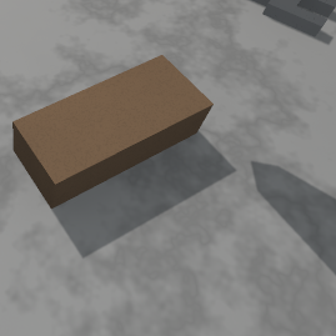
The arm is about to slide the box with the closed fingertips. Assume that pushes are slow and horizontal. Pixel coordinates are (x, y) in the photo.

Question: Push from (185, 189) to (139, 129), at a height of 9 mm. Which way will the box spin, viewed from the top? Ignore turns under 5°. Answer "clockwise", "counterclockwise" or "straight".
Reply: counterclockwise
